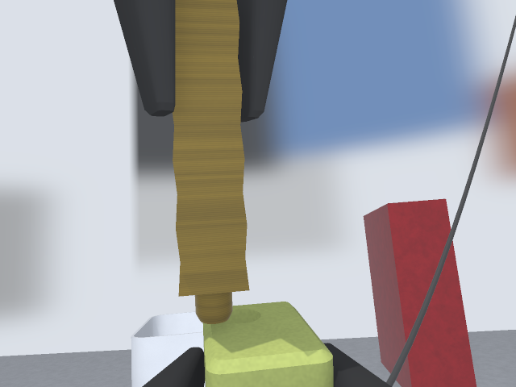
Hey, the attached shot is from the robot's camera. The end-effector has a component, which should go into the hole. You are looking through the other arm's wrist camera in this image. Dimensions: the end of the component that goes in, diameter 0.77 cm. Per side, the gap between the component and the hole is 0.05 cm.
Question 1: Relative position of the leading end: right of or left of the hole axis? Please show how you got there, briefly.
Leading end at (214, 318), hole at (241, 315)
Gap along the axis ≈ 1.3 mm
Pushed straight in, it lands at (214, 324)
Its miss has a component of 26.5 px left
Scale that way ≈ 4.68 px/mm
Offset = 26.5 / 4.68 = 5.7 mm
Answer: left
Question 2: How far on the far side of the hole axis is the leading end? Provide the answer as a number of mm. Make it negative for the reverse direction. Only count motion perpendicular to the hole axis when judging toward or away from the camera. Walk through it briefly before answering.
Leading end at (214, 318), hole at (241, 315)
Gap along the axis ≈ 1.3 mm
Pushed straight in, it lands at (214, 324)
Its miss has a component of 6.8 px towards the camera
Scale that way ≈ 1.71 px/mm
Offset = 6.8 / 1.71 = 4.0 mm
Answer: -4.0
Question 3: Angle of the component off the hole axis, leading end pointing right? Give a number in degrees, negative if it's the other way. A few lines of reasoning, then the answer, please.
Leading end at (214, 318)
50 mm back along its center line: (204, 76)
If it were straight, that would be at (206, 77)
The difference has a component of 1.4 px left
At about 4.91 px/mm, that's 1.4 / 4.91 = 0.3 mm
Its back end leans asin(0.3 / 50) = 0° that way
Answer: 0
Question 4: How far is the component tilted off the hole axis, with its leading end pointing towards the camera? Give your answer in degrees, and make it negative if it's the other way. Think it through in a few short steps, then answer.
Leading end at (214, 318)
50 mm back along its center line: (204, 76)
If it were straight, that would be at (206, 77)
The difference has a component of 1.2 px towards the camera
At about 1.4 px/mm, that's 1.2 / 1.4 = 0.9 mm
Its back end leans asin(0.9 / 50) = 1° that way, so its leading end points away from the camera
Answer: -1
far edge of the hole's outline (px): (240, 309)
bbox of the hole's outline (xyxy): [221, 309, 260, 323]
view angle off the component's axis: 69°
